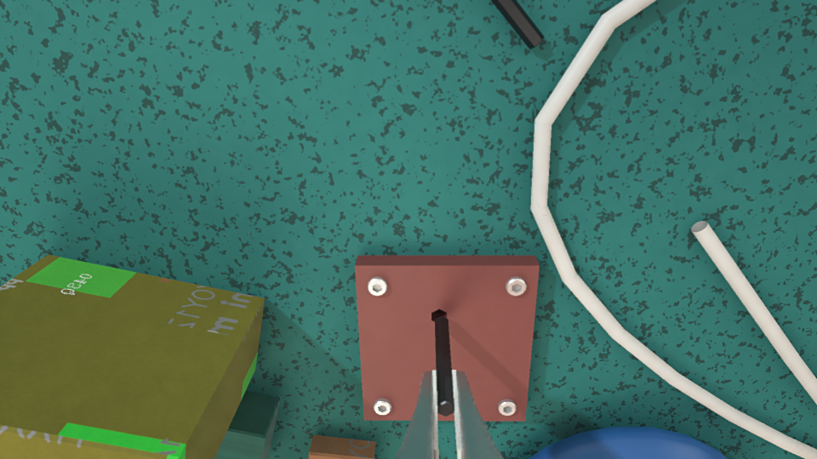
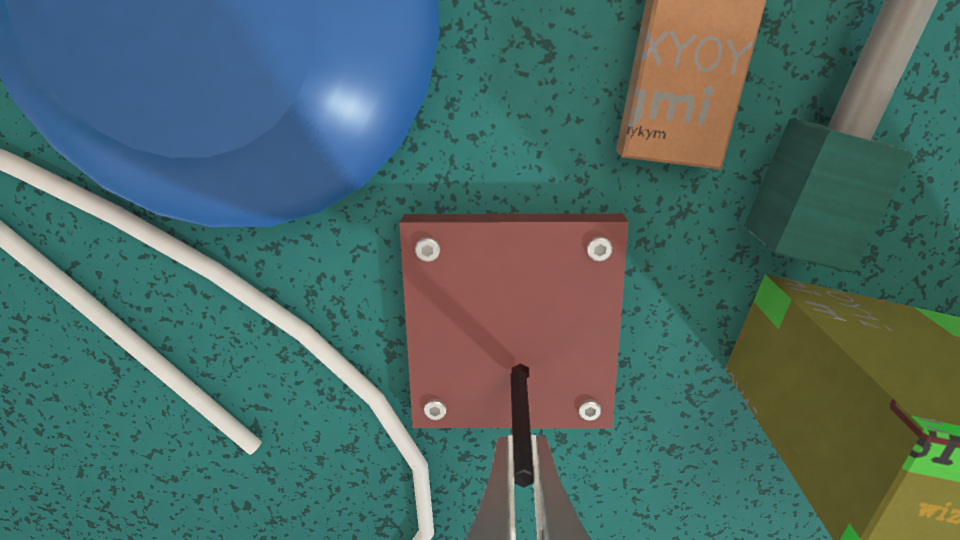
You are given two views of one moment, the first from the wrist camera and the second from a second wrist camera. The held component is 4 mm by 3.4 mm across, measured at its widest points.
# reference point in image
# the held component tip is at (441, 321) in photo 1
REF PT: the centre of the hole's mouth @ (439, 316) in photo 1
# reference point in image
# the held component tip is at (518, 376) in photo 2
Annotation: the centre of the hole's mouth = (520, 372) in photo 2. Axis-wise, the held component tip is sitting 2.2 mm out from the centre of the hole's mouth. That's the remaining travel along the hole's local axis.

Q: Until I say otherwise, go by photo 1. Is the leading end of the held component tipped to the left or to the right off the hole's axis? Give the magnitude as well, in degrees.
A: 0.0°
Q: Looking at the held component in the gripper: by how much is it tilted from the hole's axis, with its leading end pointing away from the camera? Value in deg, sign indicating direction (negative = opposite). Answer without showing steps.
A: 0.6
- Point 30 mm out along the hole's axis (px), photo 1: (442, 395)
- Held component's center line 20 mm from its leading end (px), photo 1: (443, 371)
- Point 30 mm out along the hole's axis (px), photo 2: (525, 461)
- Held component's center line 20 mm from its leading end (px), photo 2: (521, 434)
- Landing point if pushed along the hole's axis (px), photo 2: (518, 371)
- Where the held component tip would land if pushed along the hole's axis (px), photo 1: (441, 317)
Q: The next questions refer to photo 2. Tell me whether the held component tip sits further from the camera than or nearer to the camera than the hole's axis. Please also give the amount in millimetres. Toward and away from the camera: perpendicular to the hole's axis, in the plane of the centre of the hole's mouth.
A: 0.3 mm nearer
